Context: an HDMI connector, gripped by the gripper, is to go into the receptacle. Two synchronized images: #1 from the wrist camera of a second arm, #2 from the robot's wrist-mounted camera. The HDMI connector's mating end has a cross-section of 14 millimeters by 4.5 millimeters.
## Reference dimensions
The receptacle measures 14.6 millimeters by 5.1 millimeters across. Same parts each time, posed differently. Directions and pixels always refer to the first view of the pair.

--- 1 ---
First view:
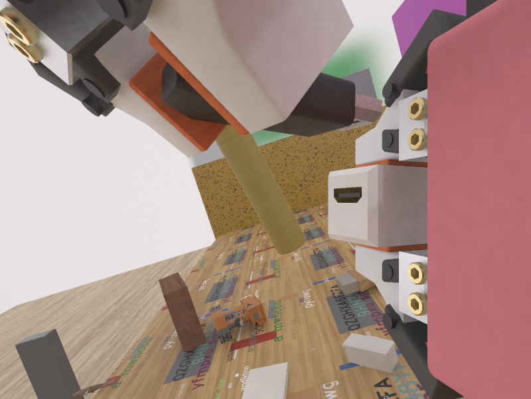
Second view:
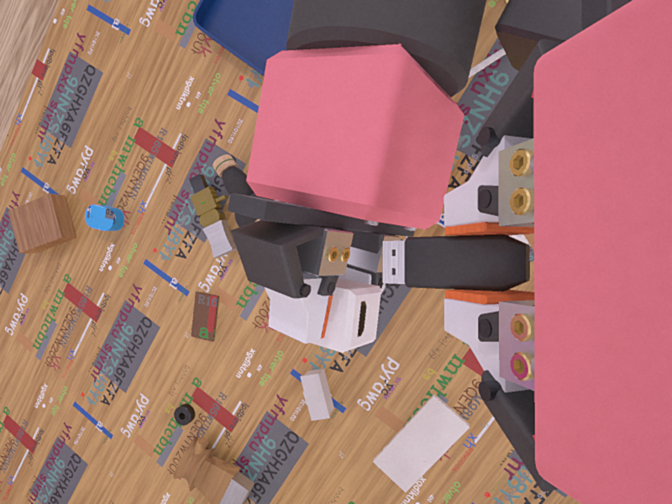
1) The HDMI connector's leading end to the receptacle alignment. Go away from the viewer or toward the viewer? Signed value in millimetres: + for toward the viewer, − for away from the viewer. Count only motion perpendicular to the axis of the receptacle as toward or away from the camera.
-22.3
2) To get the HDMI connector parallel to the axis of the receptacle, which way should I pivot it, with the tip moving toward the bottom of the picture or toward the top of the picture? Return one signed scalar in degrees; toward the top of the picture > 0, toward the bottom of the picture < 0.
+2
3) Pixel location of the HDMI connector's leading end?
(358, 117)

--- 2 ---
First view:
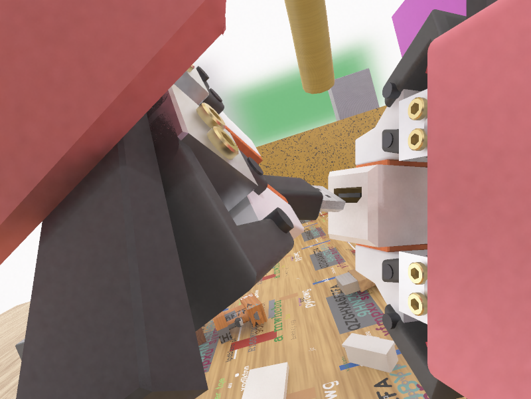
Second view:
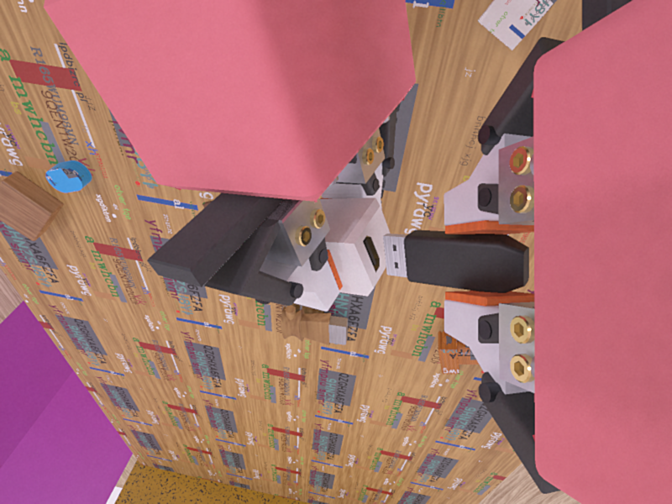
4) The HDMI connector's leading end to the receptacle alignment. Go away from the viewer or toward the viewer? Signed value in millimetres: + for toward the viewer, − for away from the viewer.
+1.3
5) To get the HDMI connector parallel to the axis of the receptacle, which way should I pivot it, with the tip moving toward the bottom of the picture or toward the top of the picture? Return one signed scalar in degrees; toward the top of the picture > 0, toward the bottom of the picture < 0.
+3
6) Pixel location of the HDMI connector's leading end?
(332, 199)

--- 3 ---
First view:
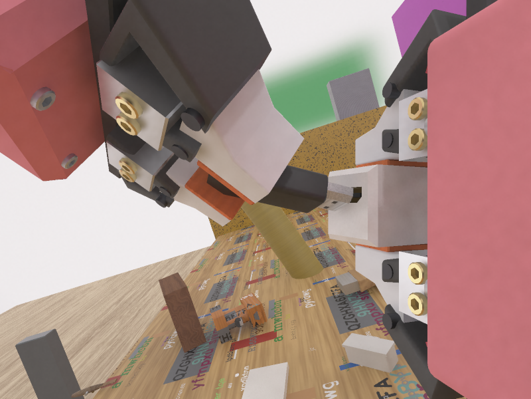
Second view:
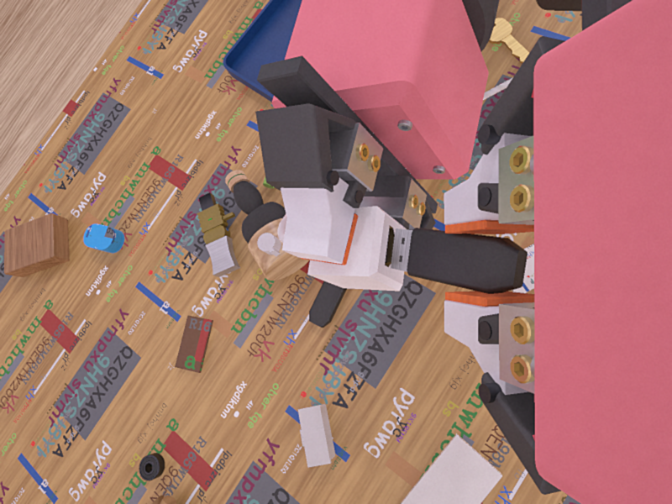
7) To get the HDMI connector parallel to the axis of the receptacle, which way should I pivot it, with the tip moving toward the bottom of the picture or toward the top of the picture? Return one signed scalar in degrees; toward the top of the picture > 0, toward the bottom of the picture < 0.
+12
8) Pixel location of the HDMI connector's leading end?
(342, 201)

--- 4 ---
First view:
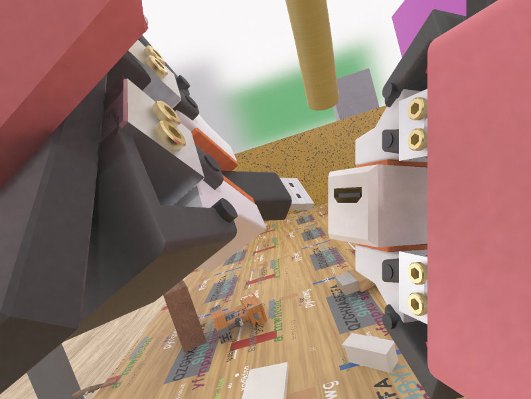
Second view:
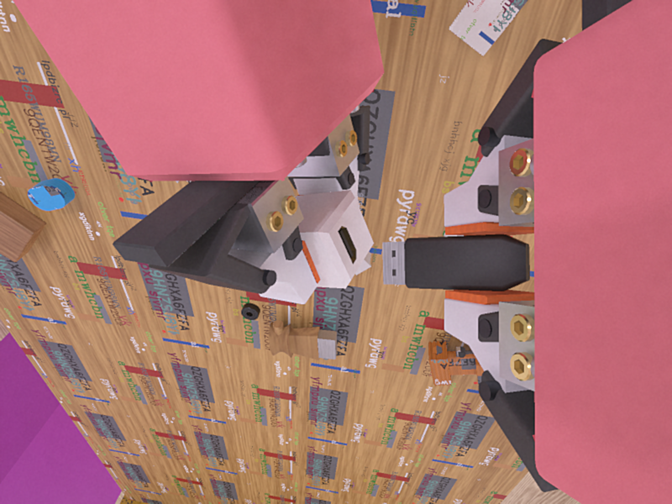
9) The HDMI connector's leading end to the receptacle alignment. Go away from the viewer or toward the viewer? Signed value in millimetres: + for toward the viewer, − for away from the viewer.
+8.6
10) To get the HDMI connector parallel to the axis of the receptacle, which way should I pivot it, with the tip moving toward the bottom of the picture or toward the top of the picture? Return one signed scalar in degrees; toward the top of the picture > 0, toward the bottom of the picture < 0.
-1
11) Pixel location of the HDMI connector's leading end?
(303, 195)
